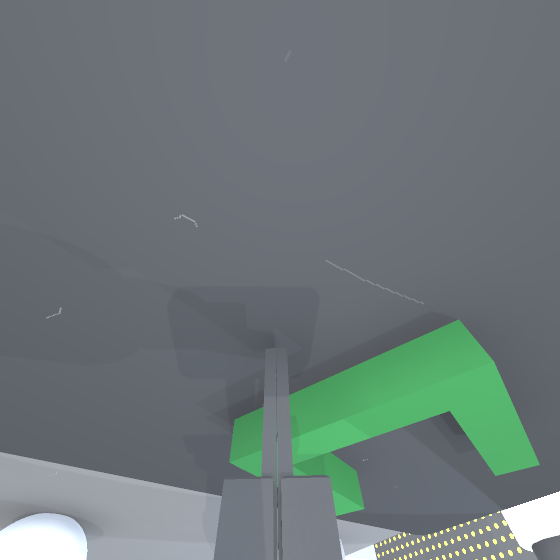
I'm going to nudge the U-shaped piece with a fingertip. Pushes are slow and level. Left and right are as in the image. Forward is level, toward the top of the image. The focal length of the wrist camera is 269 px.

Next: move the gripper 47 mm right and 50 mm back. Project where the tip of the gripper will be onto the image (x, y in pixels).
(355, 412)

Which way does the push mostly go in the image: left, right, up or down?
right

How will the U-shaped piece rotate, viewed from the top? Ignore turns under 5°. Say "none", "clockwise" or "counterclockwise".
none
